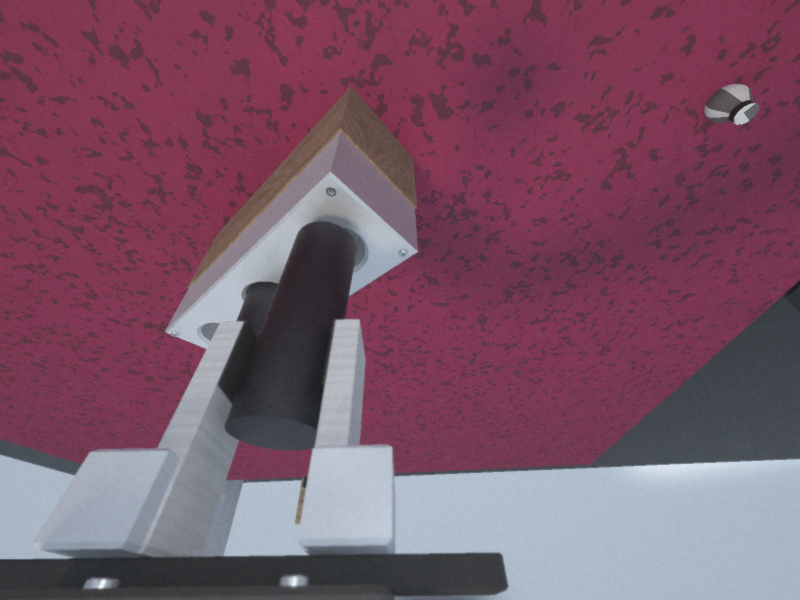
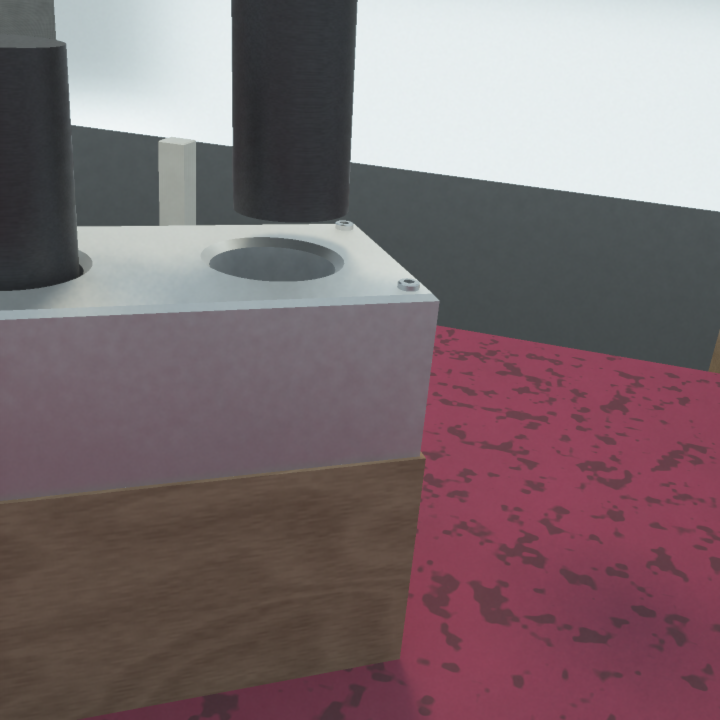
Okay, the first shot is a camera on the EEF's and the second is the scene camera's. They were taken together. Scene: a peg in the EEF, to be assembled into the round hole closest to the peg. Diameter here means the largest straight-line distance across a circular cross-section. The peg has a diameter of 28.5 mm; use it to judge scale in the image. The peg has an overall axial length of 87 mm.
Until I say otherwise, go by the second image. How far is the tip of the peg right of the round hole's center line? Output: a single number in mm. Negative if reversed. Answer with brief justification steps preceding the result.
Tip at x=291, y=208, round hole at x=273, y=257
Gap along the axis ≈ 9.5 mm
Pushed straight in, it lands at x=289, y=245
Its miss has a component of 15.6 px right
Scale that way ≈ 4.07 px/mm
Offset = 15.6 / 4.07 = 3.8 mm
Answer: +3.8
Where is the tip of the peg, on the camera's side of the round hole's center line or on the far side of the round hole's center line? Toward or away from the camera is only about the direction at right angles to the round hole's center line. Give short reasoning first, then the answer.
The second image: tip at x=291, y=208, round hole at x=273, y=257
The first image: tip at x=326, y=246, round hole at x=335, y=251
Let g be the gap along the axis, d the offset away from the second image's camera, and s the offset to the right in the second image
s ≈ 3.8 mm
In the second image it looks 12.3 mm out along the axis: 0.95 g + 0.31 d = 12.3
In the first image it looks -1.6 mm out along the axis: 0.67 g - 0.55 d - 0.5 s = -1.6
Solving: g = 9.4 mm, d = 10.9 mm
Answer: Far side
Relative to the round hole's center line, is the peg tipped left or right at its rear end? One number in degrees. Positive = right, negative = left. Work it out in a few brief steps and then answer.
Tip at x=291, y=208
30 mm back along its center line: x=293, y=81
If it were straight, that would be at x=297, y=82
The difference has a component of 3.8 px left
At about 4.29 px/mm, that's 3.8 / 4.29 = 0.9 mm
Its rear end leans asin(0.9 / 30) = 2° that way, so its tip points right
Answer: -2
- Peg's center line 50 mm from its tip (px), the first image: x=303, y=333
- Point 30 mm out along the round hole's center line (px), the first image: x=327, y=295
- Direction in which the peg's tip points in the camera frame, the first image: [0.03, -0.75, 0.66]
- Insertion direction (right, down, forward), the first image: [-0.01, -0.75, 0.66]
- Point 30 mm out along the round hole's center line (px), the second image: x=278, y=130
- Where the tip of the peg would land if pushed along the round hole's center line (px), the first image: x=329, y=234
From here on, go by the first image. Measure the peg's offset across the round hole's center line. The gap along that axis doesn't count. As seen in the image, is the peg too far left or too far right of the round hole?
Too far left
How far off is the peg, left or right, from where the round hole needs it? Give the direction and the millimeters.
4.7 mm left
